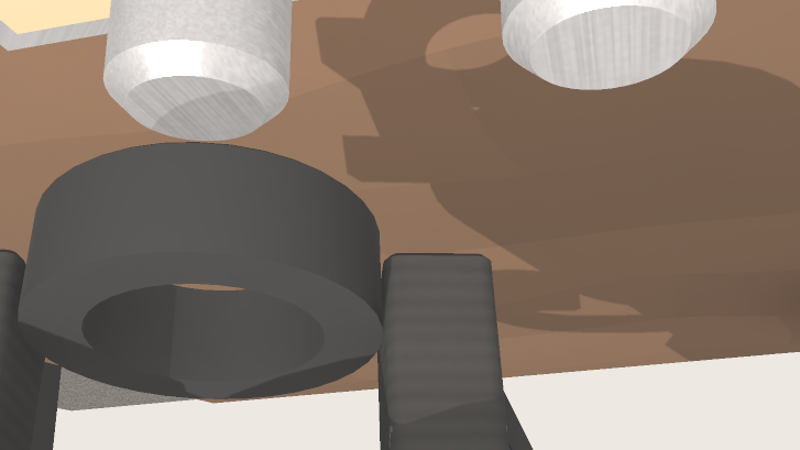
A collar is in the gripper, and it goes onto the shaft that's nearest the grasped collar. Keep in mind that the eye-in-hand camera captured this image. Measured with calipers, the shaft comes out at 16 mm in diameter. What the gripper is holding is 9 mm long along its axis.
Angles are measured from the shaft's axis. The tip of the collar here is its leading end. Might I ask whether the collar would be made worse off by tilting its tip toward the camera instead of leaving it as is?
No

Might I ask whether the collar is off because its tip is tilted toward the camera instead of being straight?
No

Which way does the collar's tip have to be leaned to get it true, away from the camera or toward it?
Toward

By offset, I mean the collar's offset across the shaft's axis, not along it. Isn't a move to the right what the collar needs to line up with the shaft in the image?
No

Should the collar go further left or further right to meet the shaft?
left

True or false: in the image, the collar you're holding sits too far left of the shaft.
False

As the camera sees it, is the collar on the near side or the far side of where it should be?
the far side
